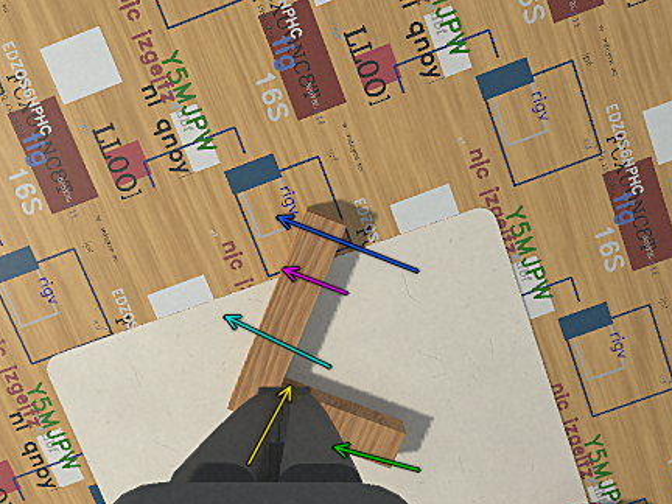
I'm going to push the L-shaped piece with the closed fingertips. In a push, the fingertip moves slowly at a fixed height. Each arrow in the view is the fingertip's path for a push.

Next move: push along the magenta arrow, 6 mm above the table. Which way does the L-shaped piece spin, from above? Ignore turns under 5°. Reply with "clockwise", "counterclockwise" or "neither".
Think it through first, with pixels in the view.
The push goes from (346, 293) to (284, 269).
In the view, it goes mostly left.
The center of mass is at (305, 356).
The push's line passes above the center of mass.
Pushing left, above the center of mass, turns it counterclockwise.
Answer: counterclockwise
